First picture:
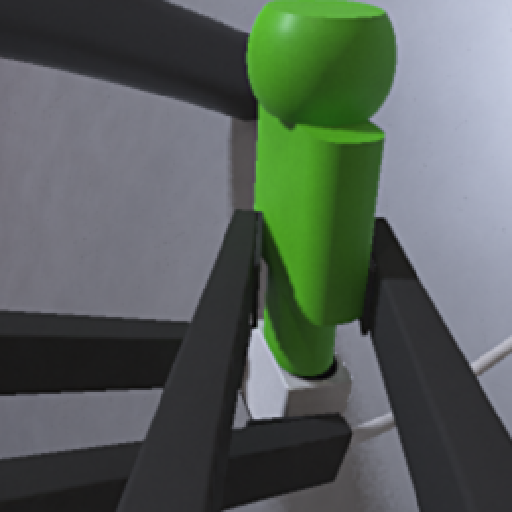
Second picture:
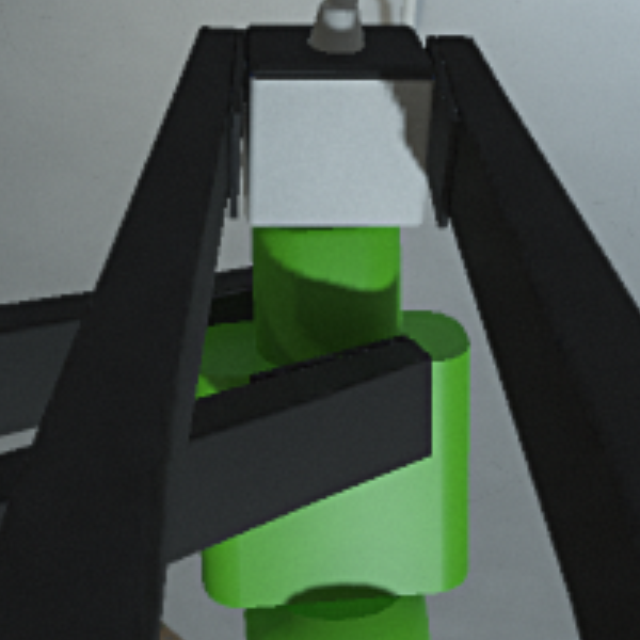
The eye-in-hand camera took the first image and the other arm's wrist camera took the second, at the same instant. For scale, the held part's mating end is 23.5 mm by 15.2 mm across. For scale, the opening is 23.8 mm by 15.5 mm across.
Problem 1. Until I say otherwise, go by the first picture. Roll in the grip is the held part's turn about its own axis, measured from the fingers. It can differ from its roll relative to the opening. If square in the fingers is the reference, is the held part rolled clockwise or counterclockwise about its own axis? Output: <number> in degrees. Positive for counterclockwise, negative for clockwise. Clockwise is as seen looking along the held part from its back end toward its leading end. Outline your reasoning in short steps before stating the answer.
Across its leading end, its midline runs from [270, 351] to [323, 344]
Square in the fingers, that would run from [269, 346] to [325, 349]
So it's rolled about 18° counterclockwise
So: 18

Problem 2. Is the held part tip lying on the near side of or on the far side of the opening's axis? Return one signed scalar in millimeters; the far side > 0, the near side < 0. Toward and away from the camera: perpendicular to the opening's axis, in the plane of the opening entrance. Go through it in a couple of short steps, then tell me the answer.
The first picture: leading end at [297, 347], opening at [301, 349]
The second picture: leading end at [324, 209], opening at [328, 197]
Let g be the gap along the axis, d the offset away from the first picture's camera, and s the offset to the right in the first picture
s ≈ -1.3 mm
In the first picture it looks 0.0 mm out along the axis: 0.8 g + 0.61 d = 0.0
In the second picture it looks 2.0 mm out along the axis: 0.88 g - 0.29 d - 0.38 s = 2.0
Solving: g = 1.2 mm, d = -1.6 mm
So: -1.6

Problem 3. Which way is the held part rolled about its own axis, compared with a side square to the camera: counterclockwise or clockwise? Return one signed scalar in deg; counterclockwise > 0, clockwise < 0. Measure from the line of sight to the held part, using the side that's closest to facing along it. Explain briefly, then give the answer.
Across its leading end, its midline runs from [270, 351] to [323, 344]
Square to the camera, that would run from [269, 344] to [325, 351]
So it's rolled about 23° counterclockwise
So: 23

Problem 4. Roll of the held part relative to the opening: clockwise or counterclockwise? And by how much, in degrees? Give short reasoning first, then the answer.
Across its leading end, its midline runs from [270, 351] to [323, 344]
Matched to the opening, that would run from [270, 352] to [322, 343]
So it's rolled about 2° clockwise
So: 2 degrees clockwise
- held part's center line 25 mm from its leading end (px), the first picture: [303, 263]
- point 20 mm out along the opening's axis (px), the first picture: [316, 285]
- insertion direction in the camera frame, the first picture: [-0.15, 0.90, 0.41]
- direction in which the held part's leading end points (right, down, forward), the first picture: [-0.03, 0.92, 0.39]
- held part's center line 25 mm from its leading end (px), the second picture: [328, 354]
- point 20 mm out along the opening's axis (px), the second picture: [322, 305]
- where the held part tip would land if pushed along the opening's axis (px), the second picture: [325, 203]
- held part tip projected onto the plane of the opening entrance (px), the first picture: [296, 351]
